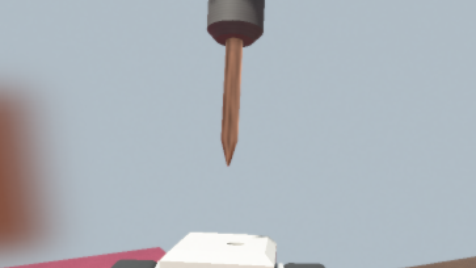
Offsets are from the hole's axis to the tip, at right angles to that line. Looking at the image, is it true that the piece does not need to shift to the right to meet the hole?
No
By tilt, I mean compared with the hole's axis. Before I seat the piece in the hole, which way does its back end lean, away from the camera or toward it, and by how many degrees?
Away from the camera, by 10 degrees.
